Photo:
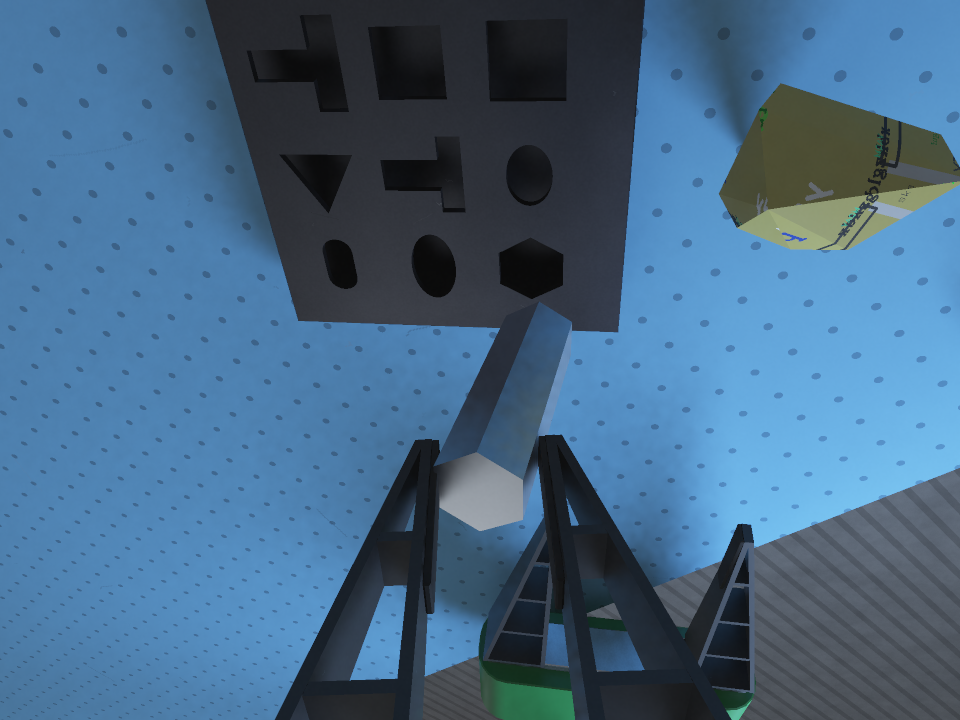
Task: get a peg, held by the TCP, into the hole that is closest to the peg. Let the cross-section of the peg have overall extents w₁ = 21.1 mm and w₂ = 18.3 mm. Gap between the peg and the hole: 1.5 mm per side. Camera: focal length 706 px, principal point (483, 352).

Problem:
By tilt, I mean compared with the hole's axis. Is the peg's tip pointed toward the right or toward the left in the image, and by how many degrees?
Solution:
Toward the right, 8°

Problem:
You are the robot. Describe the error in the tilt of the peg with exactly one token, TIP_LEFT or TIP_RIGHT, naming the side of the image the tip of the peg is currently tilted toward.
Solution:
TIP_RIGHT

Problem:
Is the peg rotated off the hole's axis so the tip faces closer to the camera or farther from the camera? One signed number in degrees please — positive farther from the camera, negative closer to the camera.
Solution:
8

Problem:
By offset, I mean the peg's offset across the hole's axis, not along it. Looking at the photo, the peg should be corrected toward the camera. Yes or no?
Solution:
No

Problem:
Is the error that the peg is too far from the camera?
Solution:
No
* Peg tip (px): (538, 335)
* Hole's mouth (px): (531, 269)
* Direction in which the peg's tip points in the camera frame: [0.25, -0.51, 0.82]
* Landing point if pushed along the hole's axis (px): (548, 248)
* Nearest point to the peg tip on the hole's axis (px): (518, 356)
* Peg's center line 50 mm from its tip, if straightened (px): (522, 476)
